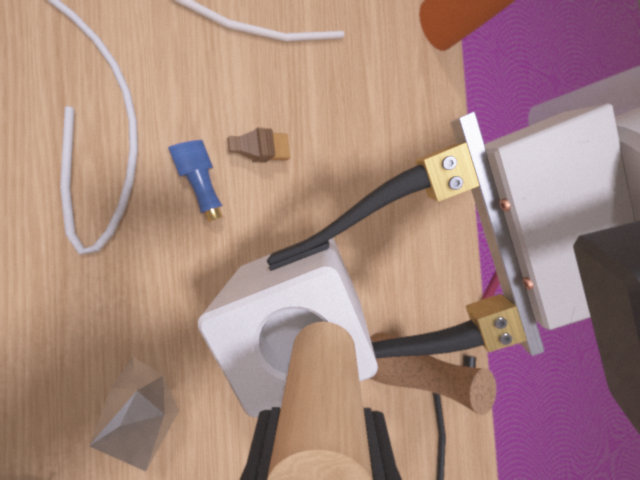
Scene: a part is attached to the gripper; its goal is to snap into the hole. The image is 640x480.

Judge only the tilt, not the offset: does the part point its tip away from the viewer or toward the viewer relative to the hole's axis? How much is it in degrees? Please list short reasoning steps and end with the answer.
Tip at (324, 349)
30 mm back along its center line: (322, 411)
If it were straight, that would be at (324, 409)
The difference has a component of 2.8 px away from the viewer
At about 3.02 px/mm, that's 2.8 / 3.02 = 0.9 mm
Its tail end leans asin(0.9 / 30) = 2° that way, so its tip points toward the viewer
Answer: Toward, 2 deg
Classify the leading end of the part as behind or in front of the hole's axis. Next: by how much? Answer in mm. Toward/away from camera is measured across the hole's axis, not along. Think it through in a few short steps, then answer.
Tip at (324, 349), hole at (295, 345)
Gap along the axis ≈ 0.6 mm
Pushed straight in, it lands at (324, 349)
Its miss has a component of 1.9 px away from the viewer
Scale that way ≈ 2.41 px/mm
Offset = 1.9 / 2.41 = 0.8 mm
Answer: Behind, 0.8 mm
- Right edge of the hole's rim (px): (332, 347)
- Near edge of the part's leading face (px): (326, 321)
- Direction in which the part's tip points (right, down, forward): [0.03, -0.26, 0.97]
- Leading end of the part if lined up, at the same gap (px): (295, 346)
